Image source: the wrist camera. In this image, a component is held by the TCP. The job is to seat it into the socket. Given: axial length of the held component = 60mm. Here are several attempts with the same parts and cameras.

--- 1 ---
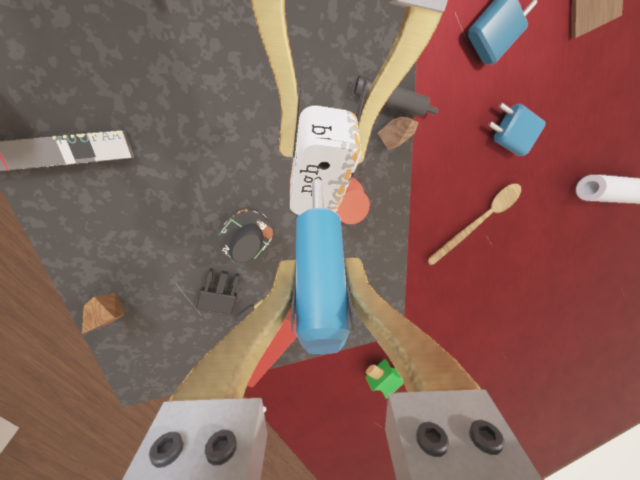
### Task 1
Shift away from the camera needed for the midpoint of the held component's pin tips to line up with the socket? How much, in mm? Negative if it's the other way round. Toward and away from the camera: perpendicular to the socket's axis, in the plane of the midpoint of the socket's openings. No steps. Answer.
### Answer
-1.8

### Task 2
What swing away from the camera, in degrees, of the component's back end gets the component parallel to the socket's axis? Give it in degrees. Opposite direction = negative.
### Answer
0

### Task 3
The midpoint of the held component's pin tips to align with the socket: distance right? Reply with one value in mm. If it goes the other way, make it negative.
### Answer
1.1

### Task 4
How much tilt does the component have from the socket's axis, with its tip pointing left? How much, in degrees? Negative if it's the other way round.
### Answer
0

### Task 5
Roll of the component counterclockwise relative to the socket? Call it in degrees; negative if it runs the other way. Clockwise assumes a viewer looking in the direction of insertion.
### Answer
12

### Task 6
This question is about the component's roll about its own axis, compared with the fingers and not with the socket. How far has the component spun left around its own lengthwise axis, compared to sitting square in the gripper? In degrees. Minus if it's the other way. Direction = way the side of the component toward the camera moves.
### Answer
0

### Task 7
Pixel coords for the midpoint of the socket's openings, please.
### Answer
(319, 181)

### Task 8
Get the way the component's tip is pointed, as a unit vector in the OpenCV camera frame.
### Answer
[-0.03, -0.88, 0.47]

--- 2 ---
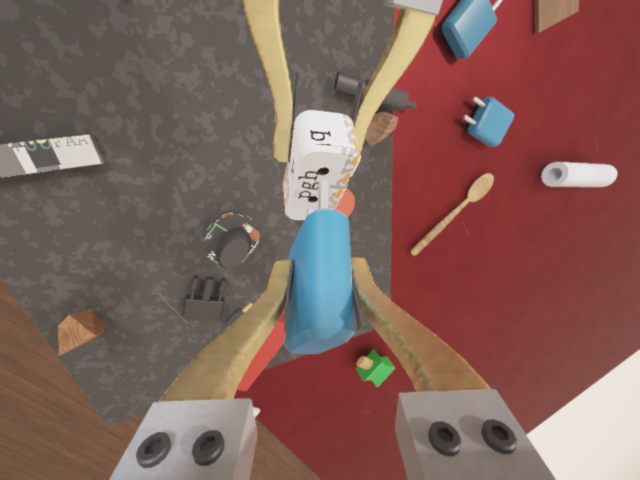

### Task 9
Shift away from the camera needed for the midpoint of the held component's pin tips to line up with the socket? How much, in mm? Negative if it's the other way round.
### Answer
-2.5

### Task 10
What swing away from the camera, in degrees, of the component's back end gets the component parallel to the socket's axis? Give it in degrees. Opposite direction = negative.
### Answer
3

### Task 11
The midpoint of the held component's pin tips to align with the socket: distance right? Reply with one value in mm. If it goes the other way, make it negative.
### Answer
1.0

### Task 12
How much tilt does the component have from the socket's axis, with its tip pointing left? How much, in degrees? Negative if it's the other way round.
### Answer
-7

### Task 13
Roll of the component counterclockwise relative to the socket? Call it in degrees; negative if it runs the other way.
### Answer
-4

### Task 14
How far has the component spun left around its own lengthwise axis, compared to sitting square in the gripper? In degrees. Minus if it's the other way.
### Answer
-18

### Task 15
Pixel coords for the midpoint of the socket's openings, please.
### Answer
(317, 186)

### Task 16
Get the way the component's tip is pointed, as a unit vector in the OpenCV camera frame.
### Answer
[0.00, -0.88, 0.48]
